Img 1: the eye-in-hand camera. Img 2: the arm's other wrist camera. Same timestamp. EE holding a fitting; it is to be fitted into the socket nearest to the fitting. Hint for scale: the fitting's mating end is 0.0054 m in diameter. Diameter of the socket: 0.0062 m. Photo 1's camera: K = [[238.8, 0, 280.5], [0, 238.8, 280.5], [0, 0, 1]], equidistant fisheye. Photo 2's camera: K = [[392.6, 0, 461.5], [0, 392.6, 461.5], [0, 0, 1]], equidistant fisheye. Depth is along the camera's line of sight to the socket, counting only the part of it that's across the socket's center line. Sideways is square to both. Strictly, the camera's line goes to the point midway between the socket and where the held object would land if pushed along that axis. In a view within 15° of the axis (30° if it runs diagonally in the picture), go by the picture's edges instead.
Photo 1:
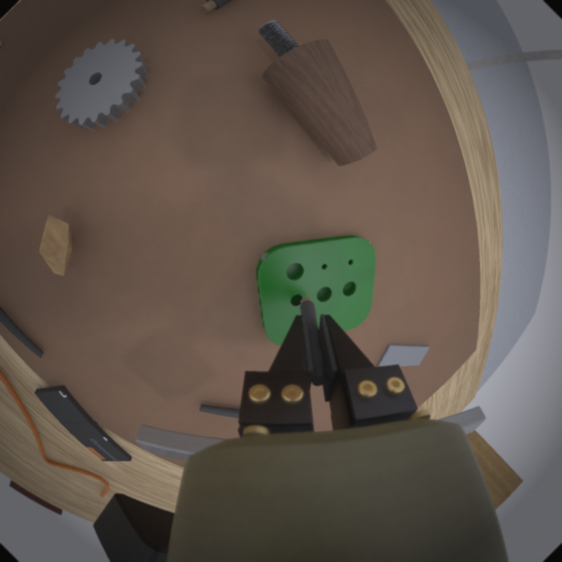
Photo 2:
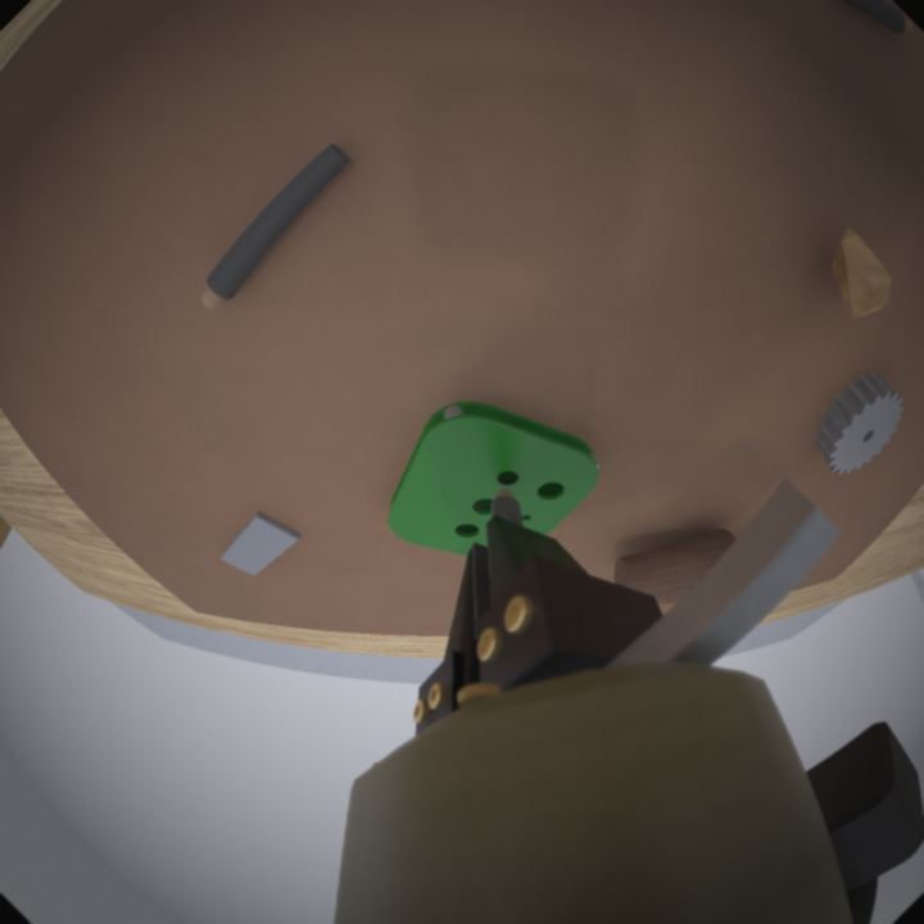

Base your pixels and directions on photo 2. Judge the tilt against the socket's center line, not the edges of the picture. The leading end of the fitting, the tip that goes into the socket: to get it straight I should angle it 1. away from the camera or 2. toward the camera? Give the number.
2

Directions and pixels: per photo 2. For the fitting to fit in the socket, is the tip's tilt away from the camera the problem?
Yes

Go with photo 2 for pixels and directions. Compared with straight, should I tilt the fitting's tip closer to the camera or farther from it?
Closer to the camera.

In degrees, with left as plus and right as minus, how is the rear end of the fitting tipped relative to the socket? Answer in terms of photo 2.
-3°

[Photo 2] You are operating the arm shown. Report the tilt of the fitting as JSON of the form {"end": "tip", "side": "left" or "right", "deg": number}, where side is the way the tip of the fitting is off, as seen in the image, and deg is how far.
{"end": "tip", "side": "left", "deg": 3}

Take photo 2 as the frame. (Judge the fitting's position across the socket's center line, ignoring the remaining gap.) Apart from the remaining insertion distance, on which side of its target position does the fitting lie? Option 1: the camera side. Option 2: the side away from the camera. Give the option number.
2

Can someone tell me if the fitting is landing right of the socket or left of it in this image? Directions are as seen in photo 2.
It's landing left of it.

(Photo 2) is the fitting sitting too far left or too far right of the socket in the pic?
too far left
